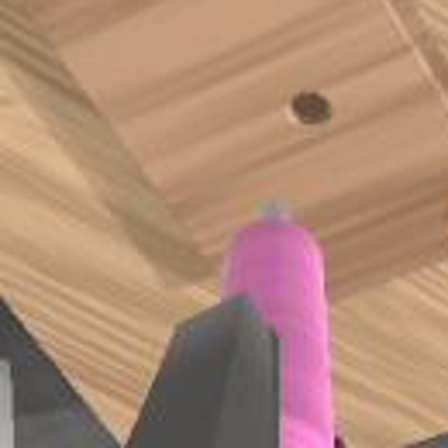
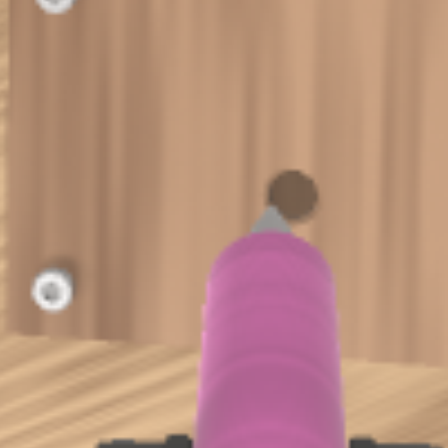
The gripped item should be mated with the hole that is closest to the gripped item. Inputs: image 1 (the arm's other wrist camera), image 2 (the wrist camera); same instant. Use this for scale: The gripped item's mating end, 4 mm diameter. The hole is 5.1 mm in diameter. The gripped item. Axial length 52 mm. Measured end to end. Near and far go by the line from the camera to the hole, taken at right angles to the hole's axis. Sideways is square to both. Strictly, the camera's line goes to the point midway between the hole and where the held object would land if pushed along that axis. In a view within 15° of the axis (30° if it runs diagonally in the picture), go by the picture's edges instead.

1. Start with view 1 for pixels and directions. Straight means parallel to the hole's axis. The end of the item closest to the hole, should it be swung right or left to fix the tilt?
It should be swung right.
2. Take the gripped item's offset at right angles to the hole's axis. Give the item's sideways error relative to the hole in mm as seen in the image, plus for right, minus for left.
-3.1 mm
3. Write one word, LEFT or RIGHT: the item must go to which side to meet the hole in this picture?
RIGHT
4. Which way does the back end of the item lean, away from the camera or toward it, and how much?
Toward the camera, 13 degrees.
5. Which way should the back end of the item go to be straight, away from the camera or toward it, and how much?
Away from the camera, 13 degrees.
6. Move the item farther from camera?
No
